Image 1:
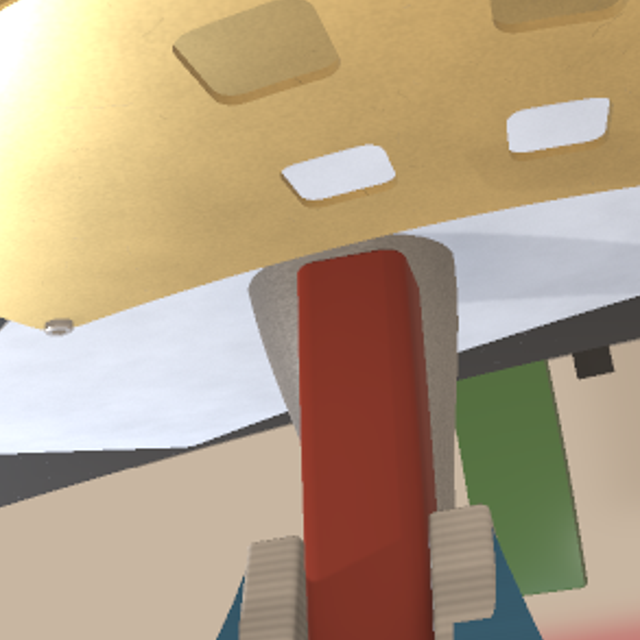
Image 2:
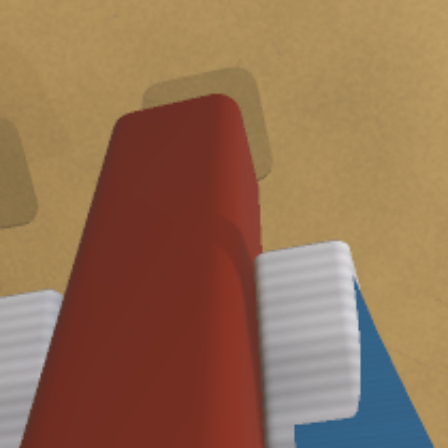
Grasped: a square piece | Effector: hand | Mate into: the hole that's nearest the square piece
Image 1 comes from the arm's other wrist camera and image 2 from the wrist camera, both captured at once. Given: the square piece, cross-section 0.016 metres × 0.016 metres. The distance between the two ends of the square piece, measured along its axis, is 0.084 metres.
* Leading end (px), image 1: (360, 279)
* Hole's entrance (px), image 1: (341, 178)
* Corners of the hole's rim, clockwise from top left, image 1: (274, 170), (380, 140), (401, 187), (308, 211)
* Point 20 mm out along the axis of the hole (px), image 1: (361, 293)
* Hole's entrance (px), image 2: (207, 132)
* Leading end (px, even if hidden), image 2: (186, 162)
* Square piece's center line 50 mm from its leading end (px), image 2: (162, 390)
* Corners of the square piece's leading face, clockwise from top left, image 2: (111, 119), (232, 92), (259, 204), (143, 227)
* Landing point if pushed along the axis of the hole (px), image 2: (205, 132)
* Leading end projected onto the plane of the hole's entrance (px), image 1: (342, 178)
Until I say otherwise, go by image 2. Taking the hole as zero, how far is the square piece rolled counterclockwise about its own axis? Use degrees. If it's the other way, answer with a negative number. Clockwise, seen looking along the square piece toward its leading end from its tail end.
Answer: 0
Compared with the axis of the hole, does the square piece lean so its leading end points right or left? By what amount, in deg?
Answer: Left, 6 deg
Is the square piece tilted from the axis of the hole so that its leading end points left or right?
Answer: Left
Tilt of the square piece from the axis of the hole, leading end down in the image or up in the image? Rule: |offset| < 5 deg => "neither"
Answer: Up
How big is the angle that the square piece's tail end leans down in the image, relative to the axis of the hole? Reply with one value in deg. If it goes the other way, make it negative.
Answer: 8
